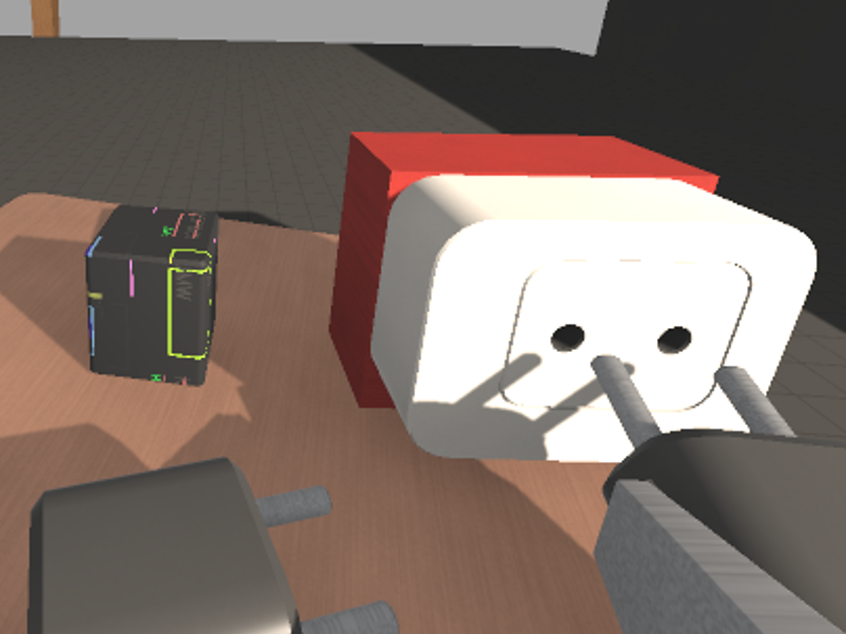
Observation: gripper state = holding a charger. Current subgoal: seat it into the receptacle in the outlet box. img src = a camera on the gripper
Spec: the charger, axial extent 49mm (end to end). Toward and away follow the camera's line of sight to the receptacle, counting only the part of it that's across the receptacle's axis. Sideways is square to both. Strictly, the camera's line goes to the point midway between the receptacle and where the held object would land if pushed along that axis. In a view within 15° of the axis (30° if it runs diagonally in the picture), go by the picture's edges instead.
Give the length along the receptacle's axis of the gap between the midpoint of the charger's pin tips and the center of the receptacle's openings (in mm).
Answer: 7.7 mm
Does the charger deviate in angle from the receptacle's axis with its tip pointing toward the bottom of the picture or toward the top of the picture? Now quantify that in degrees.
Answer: Up, 19°
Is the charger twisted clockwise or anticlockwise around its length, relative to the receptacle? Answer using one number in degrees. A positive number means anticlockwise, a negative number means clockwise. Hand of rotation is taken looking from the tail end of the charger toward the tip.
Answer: 0
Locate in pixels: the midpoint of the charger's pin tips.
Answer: (664, 365)
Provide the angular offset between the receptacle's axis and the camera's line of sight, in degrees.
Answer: 50°
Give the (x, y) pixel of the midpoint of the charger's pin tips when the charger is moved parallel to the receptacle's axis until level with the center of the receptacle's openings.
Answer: (628, 336)
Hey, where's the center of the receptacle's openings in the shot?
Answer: (621, 339)
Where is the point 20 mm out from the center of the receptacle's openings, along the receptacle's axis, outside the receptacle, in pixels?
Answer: (725, 426)
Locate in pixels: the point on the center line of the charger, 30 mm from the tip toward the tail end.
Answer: (808, 590)
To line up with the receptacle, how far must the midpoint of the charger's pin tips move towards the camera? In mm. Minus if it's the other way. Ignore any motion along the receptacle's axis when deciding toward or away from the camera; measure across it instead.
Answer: 0.5
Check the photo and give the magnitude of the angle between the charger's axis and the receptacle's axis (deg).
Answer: 21°
